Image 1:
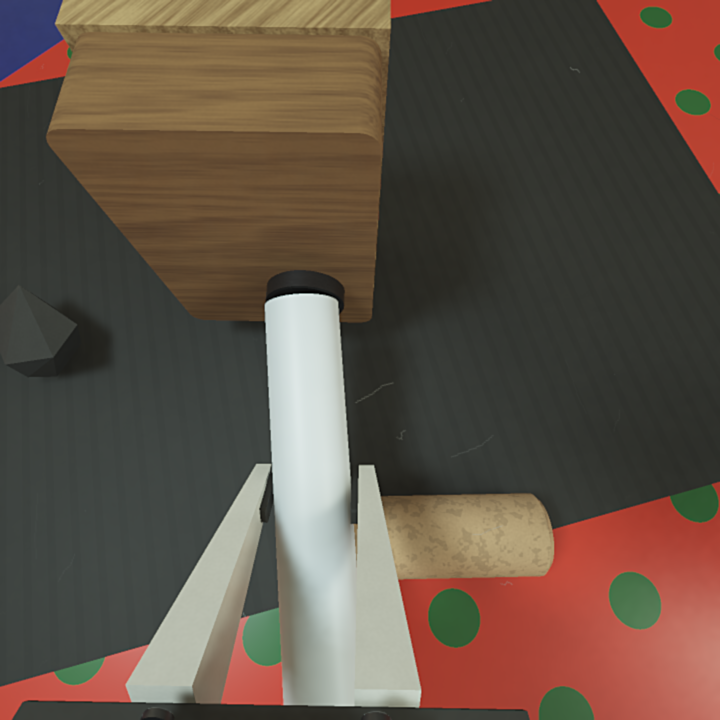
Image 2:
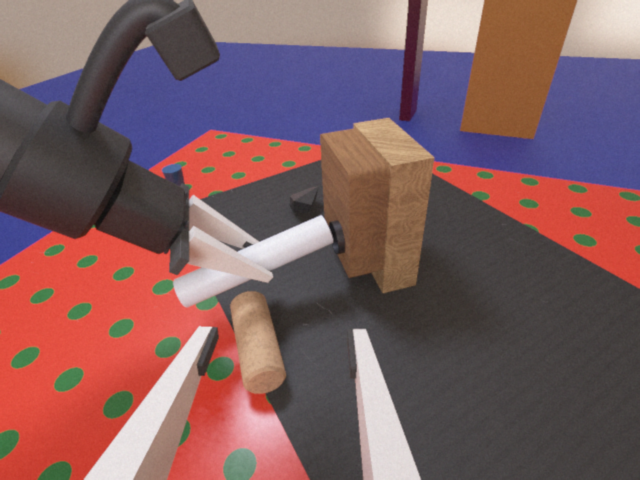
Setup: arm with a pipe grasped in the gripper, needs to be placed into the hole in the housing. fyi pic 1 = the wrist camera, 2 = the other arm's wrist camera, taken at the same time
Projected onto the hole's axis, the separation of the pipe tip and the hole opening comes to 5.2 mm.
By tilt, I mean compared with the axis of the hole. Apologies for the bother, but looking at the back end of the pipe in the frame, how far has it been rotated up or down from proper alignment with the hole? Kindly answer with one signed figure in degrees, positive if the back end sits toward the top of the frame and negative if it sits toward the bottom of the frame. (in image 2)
-12°
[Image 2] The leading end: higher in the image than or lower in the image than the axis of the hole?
Higher
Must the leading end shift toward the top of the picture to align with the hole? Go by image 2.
No
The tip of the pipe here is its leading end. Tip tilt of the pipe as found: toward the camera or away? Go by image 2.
As found, the tip is tilted 3° toward the camera.
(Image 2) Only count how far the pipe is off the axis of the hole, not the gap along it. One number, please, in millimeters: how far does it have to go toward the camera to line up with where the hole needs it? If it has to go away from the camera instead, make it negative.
-6.8 mm
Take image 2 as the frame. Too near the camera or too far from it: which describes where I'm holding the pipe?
Too near the camera.
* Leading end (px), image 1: (301, 304)
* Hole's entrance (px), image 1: (305, 304)
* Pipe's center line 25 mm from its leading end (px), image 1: (306, 383)
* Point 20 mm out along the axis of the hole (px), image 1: (301, 360)
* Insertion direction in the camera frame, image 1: [0.02, -0.94, 0.33]
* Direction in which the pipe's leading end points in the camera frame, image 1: [-0.08, -0.99, 0.15]
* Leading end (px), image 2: (326, 229)
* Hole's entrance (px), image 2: (333, 238)
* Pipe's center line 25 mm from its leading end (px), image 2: (296, 242)
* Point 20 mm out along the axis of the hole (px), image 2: (308, 243)
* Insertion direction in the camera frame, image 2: [0.96, -0.21, 0.17]
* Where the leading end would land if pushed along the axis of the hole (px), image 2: (333, 227)
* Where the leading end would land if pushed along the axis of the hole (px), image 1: (302, 290)
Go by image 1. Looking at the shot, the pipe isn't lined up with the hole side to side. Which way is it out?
Left
